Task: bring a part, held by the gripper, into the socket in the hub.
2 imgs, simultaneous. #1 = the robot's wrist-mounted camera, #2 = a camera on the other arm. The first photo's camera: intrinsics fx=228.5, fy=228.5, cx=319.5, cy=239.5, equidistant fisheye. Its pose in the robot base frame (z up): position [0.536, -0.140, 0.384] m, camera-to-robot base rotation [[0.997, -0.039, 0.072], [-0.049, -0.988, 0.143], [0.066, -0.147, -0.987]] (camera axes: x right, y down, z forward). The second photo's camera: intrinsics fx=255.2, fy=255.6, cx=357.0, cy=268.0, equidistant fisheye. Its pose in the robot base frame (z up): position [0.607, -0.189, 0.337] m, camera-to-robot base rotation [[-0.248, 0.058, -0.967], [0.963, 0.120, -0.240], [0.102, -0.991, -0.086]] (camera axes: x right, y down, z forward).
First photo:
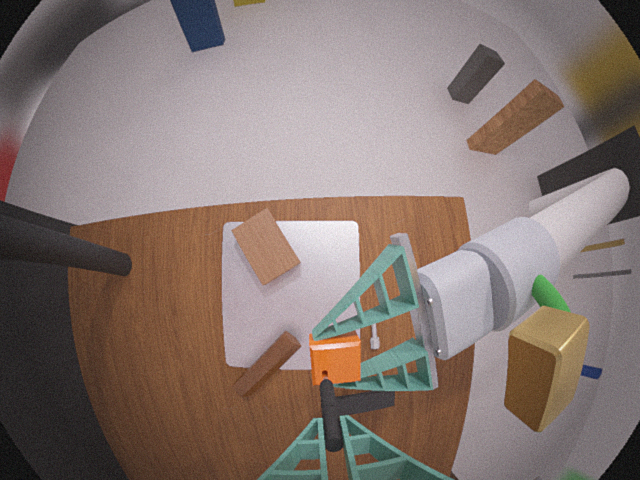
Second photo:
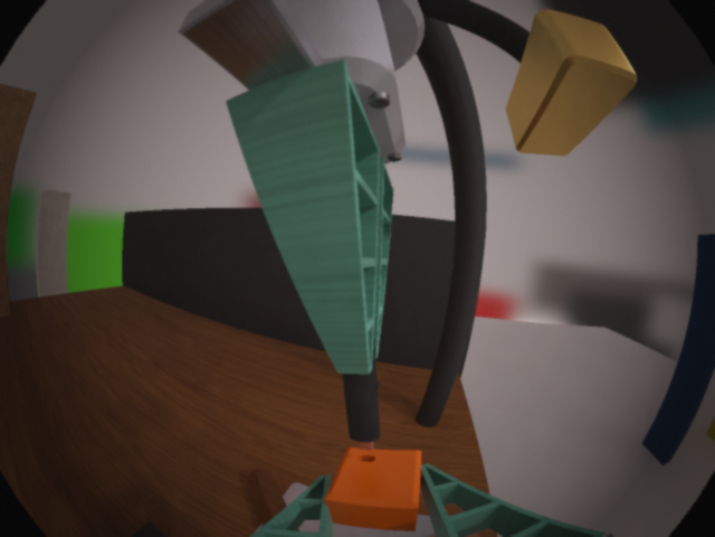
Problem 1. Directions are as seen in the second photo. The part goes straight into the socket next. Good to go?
Yes. It's lined up and straight, so guide it straight in.
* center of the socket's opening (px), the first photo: (324, 374)
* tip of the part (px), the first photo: (325, 380)
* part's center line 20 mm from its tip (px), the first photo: (329, 406)
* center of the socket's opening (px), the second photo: (366, 458)
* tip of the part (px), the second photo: (365, 447)
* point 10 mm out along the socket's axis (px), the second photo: (364, 437)
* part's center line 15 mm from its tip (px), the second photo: (362, 411)
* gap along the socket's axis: 5.3 mm
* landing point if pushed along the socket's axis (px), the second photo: (366, 458)
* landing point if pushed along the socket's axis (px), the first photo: (324, 374)
